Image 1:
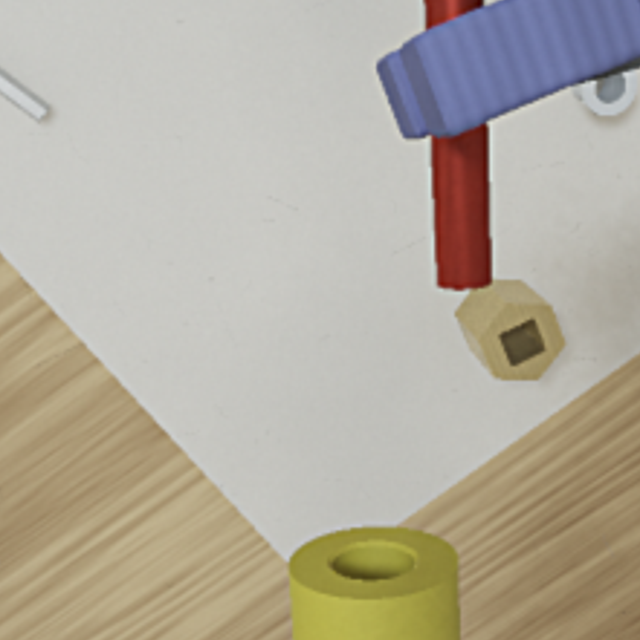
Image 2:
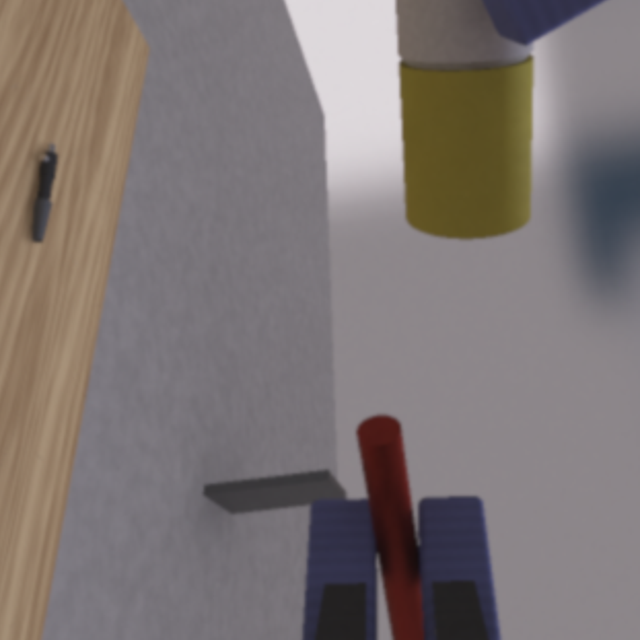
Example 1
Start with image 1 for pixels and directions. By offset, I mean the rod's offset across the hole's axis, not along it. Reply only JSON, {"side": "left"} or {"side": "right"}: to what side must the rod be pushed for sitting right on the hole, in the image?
{"side": "left"}
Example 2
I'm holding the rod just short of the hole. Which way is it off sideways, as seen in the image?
Right.
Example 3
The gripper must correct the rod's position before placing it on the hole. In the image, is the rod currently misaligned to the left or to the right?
To the right
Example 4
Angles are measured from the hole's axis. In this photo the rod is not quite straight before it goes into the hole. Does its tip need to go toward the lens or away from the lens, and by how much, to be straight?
Toward the lens, 4.1°
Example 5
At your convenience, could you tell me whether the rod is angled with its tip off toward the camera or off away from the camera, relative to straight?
Away
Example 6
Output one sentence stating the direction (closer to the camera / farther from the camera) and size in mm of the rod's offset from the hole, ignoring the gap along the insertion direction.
The rod is 15.3 mm farther from the camera.
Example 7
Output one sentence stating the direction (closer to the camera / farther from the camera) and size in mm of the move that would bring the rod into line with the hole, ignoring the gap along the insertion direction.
Move it 15.3 mm closer to the camera.
